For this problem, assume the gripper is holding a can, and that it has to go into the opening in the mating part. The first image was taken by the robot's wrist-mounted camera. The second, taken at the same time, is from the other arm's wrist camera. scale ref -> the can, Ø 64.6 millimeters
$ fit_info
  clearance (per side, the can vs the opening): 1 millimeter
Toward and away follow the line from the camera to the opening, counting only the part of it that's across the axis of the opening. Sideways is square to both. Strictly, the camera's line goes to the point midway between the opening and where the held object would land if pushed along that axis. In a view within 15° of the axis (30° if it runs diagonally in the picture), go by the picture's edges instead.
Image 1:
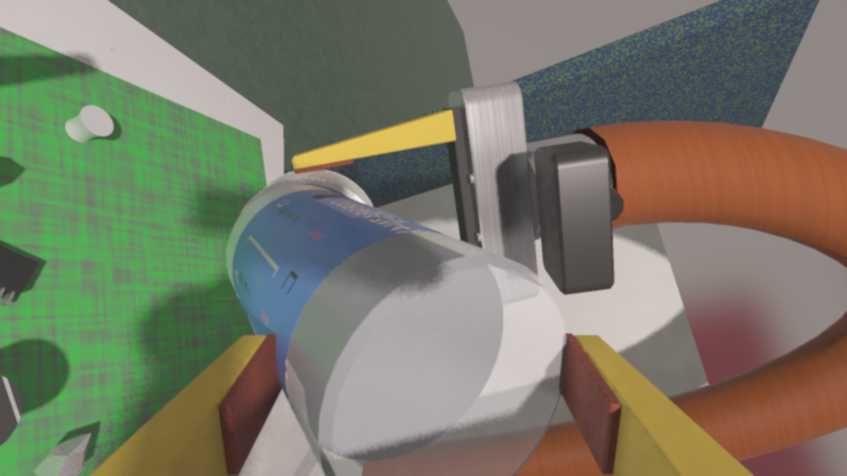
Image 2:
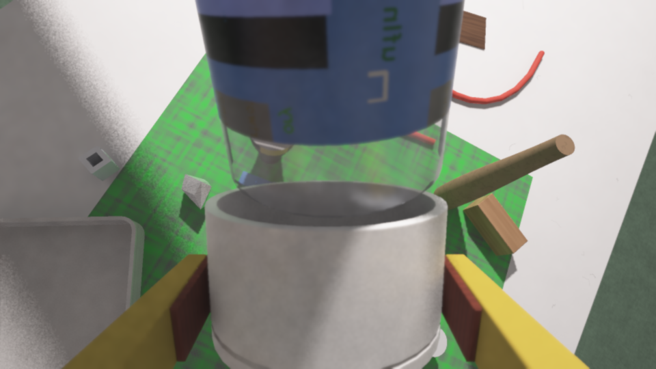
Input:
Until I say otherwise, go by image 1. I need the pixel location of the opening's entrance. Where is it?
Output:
(308, 251)
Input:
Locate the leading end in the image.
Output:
(300, 253)
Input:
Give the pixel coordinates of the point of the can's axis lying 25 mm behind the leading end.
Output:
(316, 267)
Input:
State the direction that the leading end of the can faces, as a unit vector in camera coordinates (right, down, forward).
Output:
[-0.49, -0.22, 0.84]
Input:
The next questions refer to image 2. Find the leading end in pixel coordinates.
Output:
(335, 162)
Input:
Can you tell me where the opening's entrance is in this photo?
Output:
(326, 197)
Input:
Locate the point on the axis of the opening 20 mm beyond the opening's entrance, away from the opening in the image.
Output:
(326, 133)
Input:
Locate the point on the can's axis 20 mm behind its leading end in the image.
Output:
(333, 100)
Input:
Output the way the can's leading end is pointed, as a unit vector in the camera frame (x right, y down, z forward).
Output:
[0.04, 0.86, 0.51]
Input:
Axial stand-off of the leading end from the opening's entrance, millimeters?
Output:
11 mm
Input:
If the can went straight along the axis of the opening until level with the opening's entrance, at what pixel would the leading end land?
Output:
(335, 196)
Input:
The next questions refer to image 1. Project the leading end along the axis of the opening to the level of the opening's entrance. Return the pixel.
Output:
(302, 247)
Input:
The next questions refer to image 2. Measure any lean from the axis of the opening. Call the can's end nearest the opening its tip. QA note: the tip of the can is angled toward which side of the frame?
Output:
Right
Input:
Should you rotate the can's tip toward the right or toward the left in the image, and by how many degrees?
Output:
Toward the left, 2°
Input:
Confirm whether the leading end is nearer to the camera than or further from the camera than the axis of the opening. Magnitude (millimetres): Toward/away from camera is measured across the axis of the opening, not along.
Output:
Further, 2 mm
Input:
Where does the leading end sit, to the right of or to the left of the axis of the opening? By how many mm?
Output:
Right, 3 mm
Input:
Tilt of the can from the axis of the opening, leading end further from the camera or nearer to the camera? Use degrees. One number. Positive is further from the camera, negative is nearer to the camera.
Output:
+21
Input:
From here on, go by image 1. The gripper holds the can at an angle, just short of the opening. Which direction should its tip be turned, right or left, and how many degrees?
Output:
Right, 19 degrees
